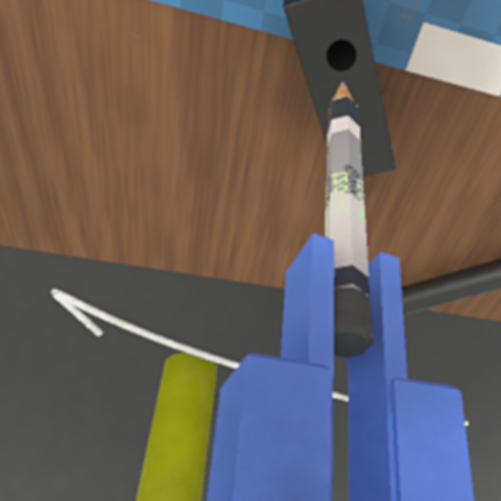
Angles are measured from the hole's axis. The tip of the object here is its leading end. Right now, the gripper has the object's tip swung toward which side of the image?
Right
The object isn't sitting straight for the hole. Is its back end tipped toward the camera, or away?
Toward
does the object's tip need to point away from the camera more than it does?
no
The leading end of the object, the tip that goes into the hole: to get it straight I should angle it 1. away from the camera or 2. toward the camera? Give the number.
2
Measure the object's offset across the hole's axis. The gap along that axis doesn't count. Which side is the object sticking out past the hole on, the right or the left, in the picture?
left
